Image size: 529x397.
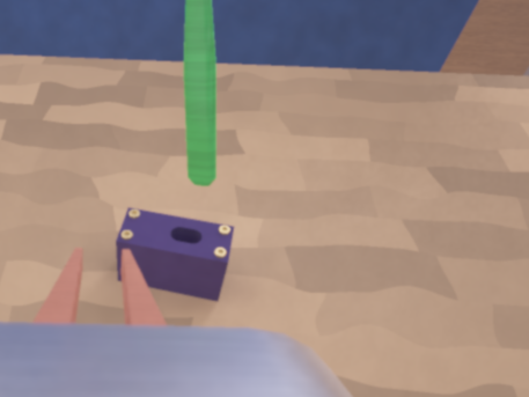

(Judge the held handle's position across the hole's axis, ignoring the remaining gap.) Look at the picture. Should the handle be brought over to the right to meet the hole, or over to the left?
left
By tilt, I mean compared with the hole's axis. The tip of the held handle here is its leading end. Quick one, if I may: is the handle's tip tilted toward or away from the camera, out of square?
Toward
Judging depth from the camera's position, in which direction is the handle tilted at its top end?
Away from the camera's position
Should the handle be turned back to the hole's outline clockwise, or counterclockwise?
counterclockwise
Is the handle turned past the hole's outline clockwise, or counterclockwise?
clockwise
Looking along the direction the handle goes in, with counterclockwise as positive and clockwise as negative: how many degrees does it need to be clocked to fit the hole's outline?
14°
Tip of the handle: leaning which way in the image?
Right
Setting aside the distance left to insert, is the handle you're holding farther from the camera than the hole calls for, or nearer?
Nearer
